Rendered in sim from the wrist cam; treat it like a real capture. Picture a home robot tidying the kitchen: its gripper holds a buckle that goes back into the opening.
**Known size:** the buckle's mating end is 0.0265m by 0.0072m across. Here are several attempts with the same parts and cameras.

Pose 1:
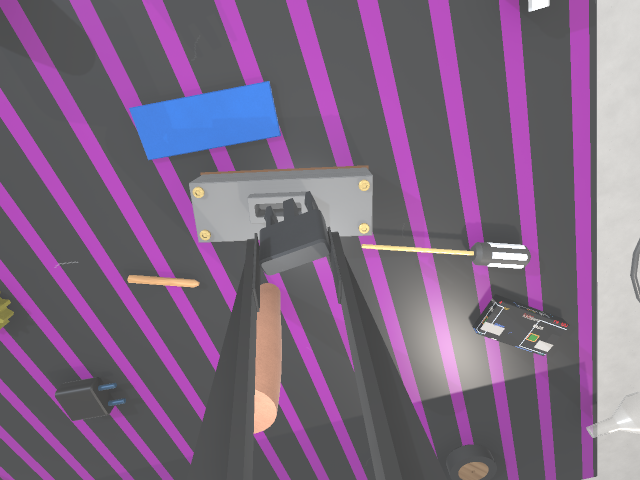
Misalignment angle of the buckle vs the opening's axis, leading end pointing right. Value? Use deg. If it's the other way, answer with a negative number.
-6
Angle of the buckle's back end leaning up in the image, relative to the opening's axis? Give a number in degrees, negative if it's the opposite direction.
-19
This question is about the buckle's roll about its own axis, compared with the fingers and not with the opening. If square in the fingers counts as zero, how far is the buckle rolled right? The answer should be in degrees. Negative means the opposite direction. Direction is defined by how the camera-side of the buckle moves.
-19

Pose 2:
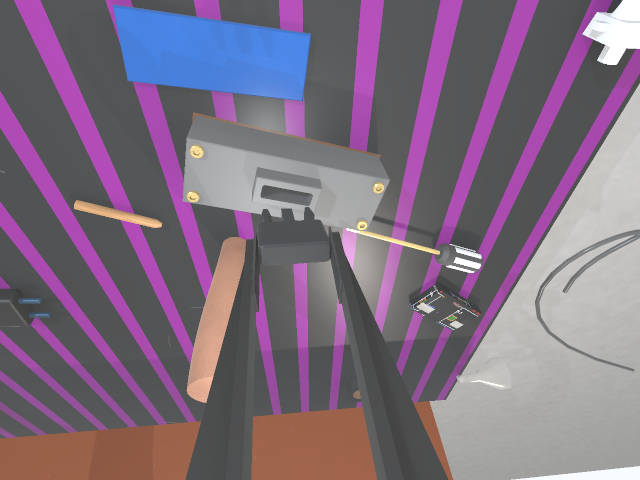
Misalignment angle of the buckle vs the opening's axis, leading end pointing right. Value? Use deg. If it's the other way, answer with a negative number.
-4
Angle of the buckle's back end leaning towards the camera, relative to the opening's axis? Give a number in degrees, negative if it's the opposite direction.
+11
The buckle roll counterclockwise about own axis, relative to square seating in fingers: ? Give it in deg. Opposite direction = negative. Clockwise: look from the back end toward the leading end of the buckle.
-4

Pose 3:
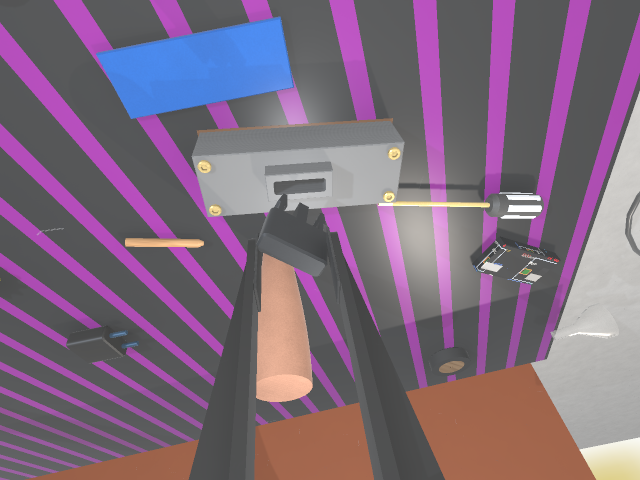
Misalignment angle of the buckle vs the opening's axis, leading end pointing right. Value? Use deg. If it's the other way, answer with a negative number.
+9
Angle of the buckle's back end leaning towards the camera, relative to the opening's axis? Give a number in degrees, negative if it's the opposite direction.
+7
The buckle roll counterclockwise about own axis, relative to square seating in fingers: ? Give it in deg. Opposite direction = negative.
-31

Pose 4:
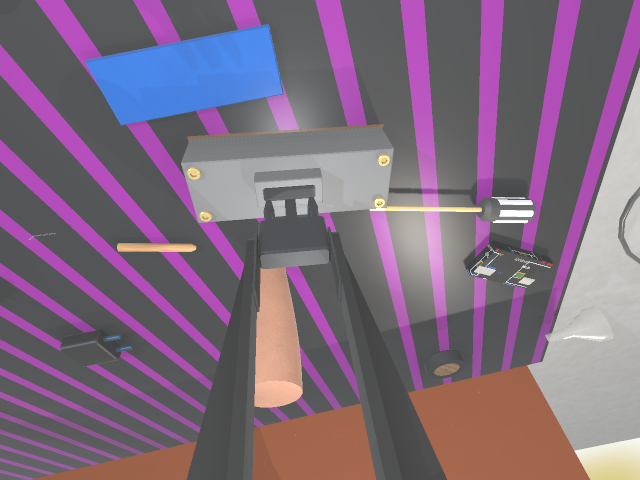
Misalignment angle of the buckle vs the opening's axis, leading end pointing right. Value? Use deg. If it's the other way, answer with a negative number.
0
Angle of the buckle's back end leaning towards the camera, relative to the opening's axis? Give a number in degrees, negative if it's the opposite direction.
0
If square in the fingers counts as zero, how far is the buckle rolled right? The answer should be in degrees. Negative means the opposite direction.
0

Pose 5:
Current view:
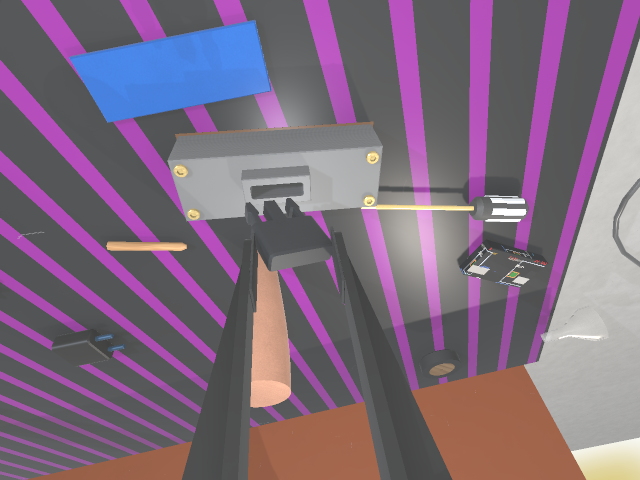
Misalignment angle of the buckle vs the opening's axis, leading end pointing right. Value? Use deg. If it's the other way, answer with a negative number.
-21
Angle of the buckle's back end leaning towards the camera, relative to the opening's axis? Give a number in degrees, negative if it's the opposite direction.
-1
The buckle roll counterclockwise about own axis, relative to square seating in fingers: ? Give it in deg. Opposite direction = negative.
-12

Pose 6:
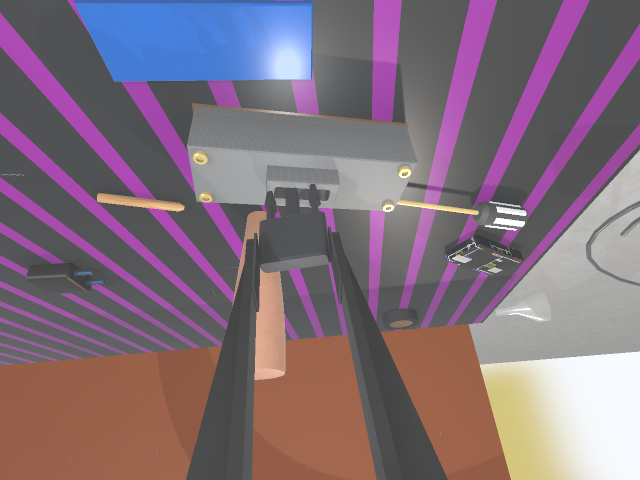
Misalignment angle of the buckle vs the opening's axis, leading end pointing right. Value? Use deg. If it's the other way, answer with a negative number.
0
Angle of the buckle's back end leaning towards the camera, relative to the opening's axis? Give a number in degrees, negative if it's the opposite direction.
0
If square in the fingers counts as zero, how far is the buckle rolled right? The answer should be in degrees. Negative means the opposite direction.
-10

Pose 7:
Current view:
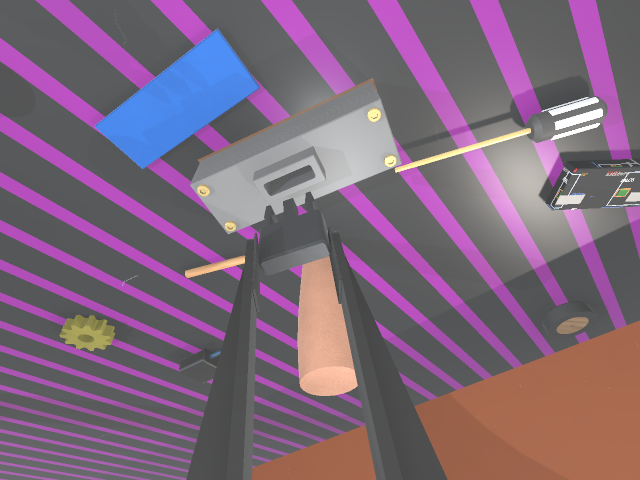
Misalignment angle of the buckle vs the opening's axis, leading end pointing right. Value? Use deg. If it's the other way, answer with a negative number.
-4
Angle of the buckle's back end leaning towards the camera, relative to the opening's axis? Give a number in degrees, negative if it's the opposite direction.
-1
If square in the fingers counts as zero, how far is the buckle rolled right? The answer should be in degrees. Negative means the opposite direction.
-17

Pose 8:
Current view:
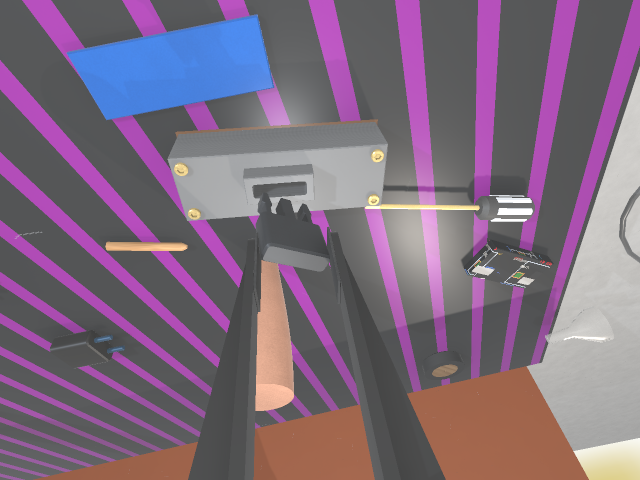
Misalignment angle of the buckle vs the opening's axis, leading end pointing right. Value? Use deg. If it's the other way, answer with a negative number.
-7
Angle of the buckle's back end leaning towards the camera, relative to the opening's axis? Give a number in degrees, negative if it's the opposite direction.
-1
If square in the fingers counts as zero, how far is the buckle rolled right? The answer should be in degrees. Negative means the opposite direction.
+28
